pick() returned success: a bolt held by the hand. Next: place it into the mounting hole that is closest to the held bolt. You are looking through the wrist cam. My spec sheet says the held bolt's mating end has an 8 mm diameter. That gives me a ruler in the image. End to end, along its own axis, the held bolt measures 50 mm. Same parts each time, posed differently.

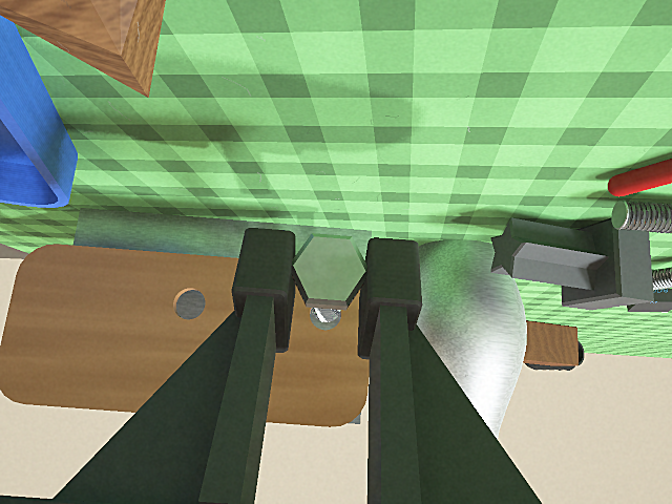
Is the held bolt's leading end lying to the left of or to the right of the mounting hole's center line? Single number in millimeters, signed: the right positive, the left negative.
0.1

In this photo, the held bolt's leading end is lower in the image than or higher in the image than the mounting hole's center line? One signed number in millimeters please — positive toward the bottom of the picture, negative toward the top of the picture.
0.0

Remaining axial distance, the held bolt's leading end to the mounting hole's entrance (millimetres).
Unclear when looking along the axis: probably 3 to 19 mm. A look from the side would help.

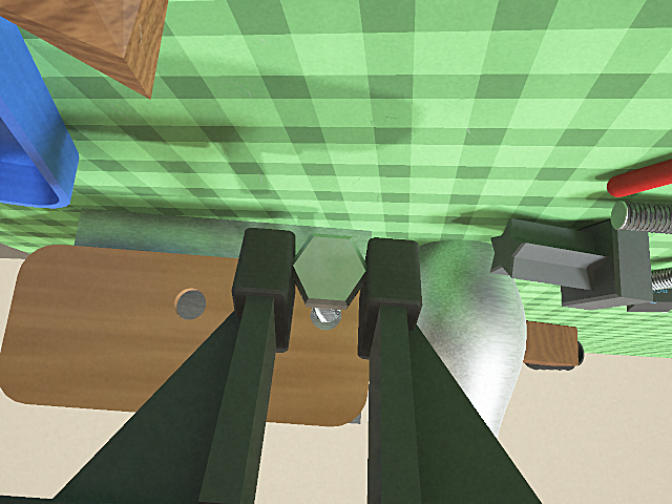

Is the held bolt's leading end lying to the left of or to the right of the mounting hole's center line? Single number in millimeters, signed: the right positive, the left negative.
0.0

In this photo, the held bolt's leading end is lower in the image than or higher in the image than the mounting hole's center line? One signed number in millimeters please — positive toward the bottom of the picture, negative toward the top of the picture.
0.0

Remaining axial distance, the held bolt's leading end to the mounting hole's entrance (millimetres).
Unclear when looking along the axis: probably 3 to 19 mm. A look from the side would help.

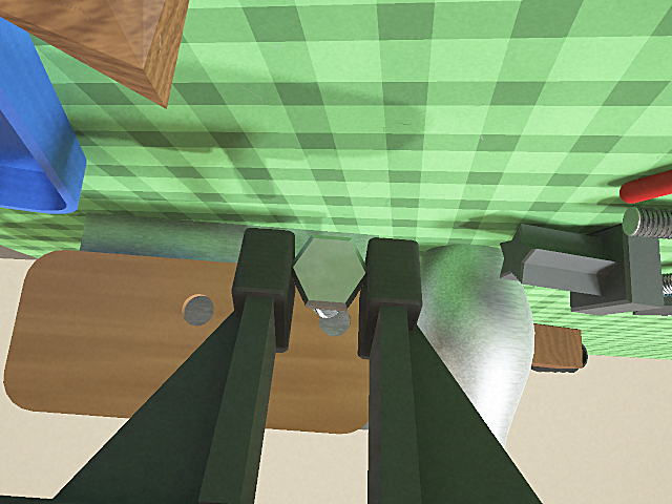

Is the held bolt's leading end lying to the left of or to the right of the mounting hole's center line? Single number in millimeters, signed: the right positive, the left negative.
-2.5

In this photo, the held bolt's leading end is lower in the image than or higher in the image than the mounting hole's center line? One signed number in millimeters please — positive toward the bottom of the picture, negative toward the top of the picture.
-3.0

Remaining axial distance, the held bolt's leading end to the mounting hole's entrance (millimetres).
Unclear when looking along the axis: probably 2 to 19 mm. A look from the side would help.

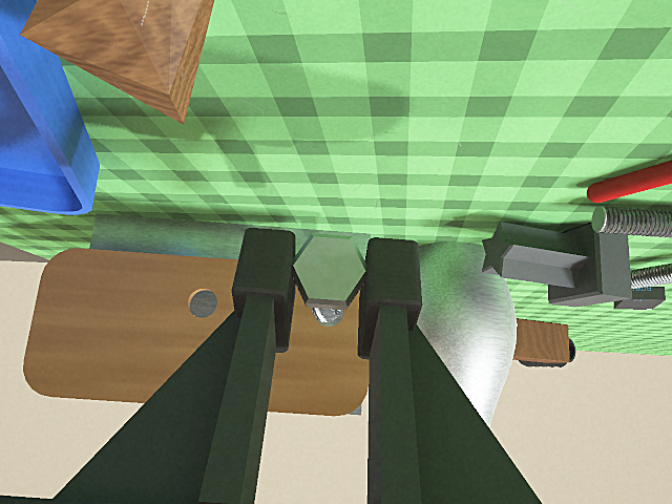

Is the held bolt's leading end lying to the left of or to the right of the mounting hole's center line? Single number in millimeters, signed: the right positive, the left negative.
-1.3

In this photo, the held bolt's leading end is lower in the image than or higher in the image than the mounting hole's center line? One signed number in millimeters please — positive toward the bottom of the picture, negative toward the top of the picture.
2.2

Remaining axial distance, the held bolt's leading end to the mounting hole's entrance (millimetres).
Unclear when looking along the axis: probably 14 to 31 mm. A look from the side would help.
